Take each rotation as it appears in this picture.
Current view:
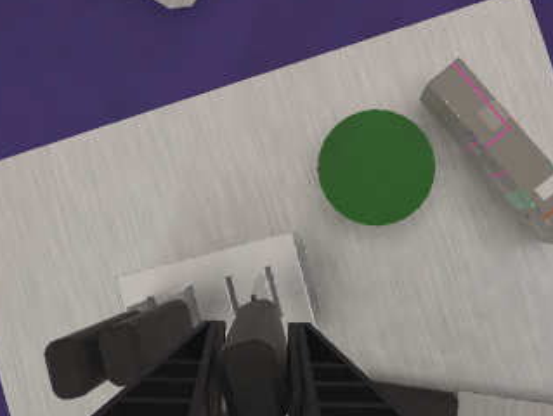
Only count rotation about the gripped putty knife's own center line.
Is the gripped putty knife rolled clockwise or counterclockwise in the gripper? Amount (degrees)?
Counterclockwise, 16 degrees
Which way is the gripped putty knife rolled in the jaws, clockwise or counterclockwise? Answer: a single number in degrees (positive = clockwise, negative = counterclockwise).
-16
